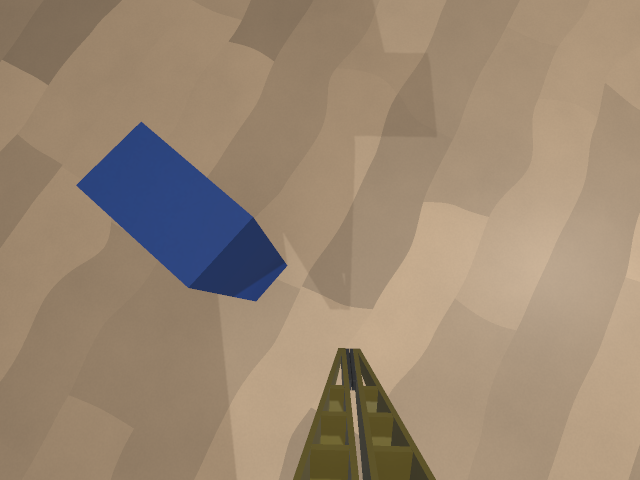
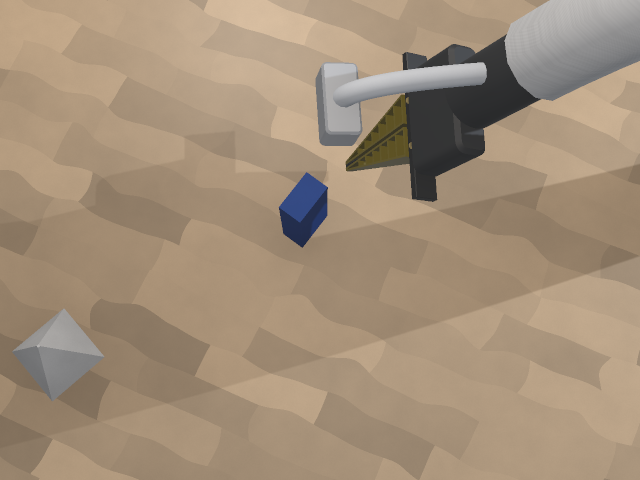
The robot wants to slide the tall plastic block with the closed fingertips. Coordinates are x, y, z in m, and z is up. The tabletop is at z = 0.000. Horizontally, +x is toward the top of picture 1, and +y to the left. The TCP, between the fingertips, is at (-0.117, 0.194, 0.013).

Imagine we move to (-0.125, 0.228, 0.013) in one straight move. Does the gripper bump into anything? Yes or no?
No

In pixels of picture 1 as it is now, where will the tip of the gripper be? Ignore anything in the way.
(254, 375)
